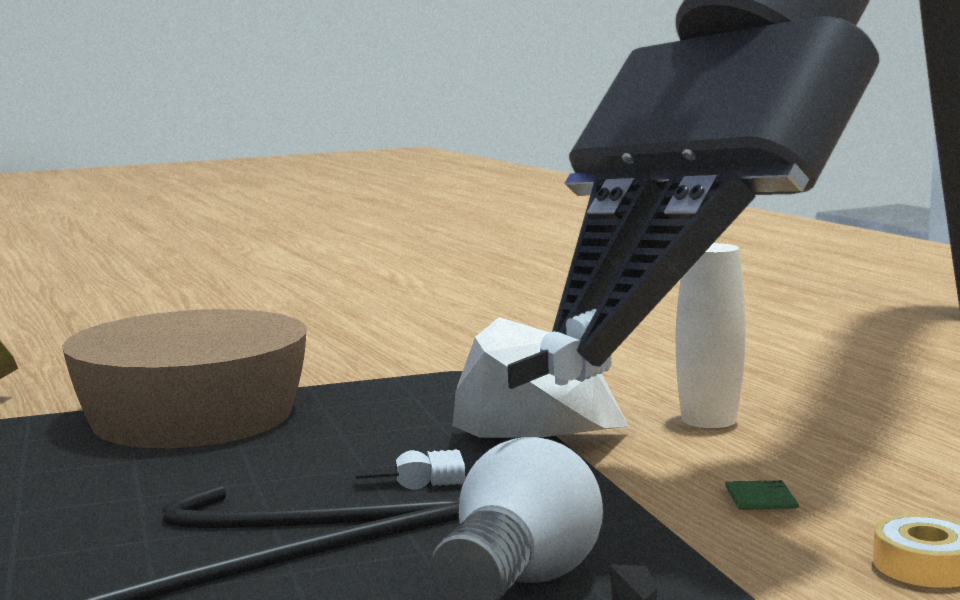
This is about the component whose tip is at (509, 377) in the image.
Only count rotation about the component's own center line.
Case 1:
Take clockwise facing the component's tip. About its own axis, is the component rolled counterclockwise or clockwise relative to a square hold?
clockwise
